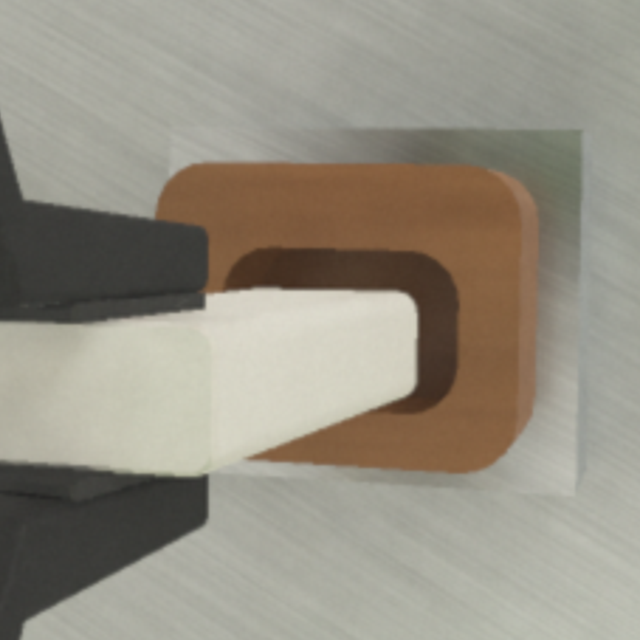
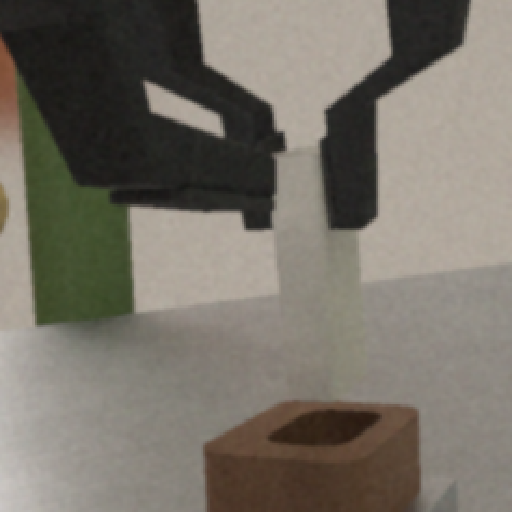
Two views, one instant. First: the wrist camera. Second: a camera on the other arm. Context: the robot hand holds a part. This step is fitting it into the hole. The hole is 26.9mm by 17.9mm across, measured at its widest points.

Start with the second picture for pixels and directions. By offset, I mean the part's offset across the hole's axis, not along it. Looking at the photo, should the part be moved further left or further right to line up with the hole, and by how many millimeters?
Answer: Further left, 1 mm
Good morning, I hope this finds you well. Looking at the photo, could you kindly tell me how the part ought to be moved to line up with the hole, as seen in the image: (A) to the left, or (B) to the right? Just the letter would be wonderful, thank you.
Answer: A
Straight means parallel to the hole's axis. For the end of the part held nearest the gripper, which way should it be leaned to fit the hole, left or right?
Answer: right
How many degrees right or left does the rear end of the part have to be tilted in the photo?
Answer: 2° right.
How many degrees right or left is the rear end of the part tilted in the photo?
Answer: 2° left.
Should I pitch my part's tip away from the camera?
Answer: No.
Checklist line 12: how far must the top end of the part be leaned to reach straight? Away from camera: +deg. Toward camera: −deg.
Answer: 6°
